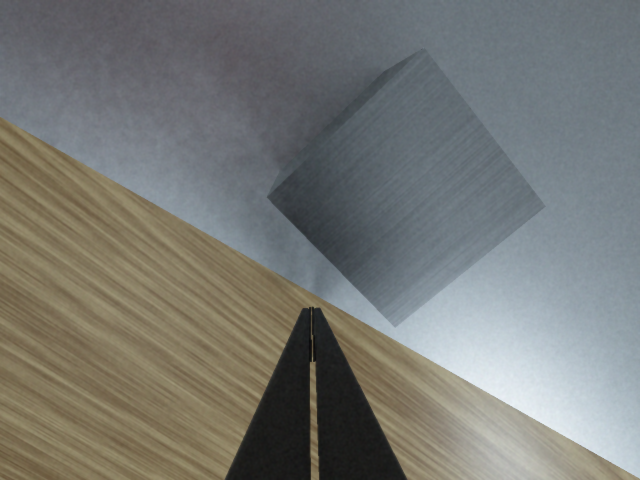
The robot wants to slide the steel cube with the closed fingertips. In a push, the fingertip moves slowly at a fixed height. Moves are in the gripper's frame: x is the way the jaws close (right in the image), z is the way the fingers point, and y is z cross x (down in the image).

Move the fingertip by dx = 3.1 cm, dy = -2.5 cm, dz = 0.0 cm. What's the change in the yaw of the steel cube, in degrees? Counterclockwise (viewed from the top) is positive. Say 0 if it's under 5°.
30

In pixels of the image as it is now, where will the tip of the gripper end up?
(401, 249)

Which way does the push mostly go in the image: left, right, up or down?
right
